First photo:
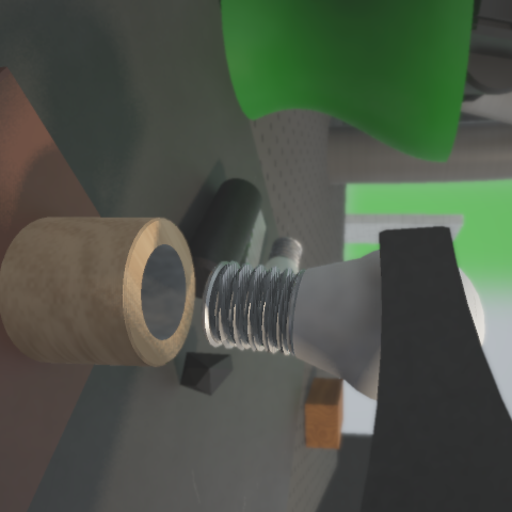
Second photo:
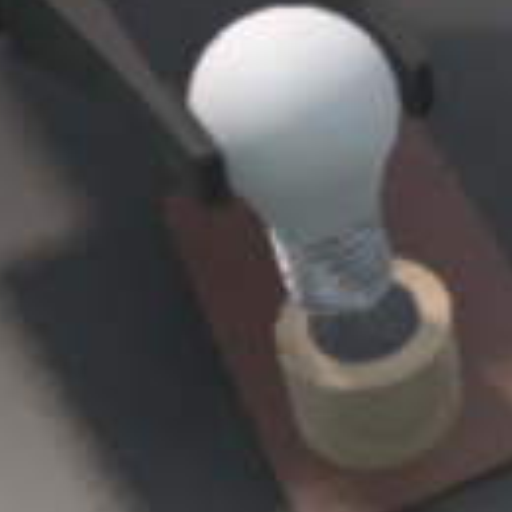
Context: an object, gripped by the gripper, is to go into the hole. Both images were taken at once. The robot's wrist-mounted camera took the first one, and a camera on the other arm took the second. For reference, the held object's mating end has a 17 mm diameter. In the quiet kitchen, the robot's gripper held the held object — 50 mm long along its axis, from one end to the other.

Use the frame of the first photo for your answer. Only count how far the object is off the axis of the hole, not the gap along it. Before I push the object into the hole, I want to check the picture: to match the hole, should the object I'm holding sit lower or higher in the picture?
higher
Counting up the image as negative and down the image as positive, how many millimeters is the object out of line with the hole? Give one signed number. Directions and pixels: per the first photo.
+1.9 mm
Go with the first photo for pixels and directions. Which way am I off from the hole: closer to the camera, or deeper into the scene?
Deeper into the scene.
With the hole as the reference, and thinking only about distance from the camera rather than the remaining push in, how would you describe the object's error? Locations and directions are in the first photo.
Further from the camera than the target
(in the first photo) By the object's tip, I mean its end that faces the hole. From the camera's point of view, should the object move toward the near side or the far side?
Toward the near side.
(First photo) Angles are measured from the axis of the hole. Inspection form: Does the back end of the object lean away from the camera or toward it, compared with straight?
The back end leans 2° toward the camera.
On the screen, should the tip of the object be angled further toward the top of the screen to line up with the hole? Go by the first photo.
No
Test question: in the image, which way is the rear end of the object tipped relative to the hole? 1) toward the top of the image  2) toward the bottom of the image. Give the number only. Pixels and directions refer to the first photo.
2
